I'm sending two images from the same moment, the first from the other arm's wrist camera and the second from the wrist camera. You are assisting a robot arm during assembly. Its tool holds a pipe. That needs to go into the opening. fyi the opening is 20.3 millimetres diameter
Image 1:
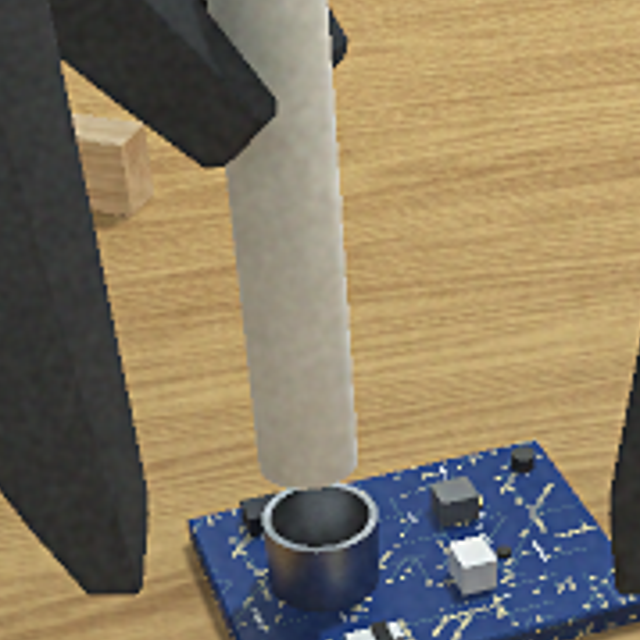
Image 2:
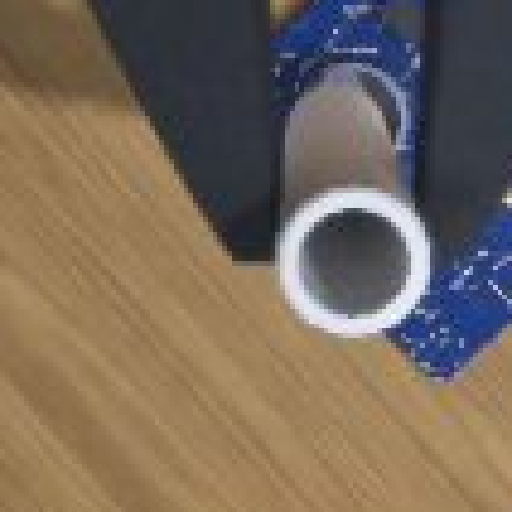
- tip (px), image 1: (308, 462)
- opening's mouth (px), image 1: (319, 515)
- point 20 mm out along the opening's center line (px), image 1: (313, 434)
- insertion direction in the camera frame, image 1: [0.03, 0.75, 0.66]
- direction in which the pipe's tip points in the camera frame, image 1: [0.05, 0.79, 0.62]
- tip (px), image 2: (335, 133)
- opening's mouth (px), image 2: (351, 119)
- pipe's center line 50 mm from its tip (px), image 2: (342, 183)
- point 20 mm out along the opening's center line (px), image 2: (350, 138)
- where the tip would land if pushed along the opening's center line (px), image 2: (337, 119)
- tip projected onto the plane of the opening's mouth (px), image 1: (313, 523)
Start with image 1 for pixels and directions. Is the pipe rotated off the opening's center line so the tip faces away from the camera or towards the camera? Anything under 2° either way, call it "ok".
towards
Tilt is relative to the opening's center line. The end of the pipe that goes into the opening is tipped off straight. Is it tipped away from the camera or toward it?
toward
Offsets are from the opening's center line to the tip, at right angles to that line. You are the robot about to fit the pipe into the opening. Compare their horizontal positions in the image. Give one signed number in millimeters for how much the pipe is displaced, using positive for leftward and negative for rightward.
+1.5 mm
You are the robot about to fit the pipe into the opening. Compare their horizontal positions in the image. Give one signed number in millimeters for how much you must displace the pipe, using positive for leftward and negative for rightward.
-1.5 mm
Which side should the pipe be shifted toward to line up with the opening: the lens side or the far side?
the far side
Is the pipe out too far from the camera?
No
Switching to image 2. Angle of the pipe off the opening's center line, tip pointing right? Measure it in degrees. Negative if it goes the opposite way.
-2
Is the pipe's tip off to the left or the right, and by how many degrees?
The left, 2°
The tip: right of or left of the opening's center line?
left
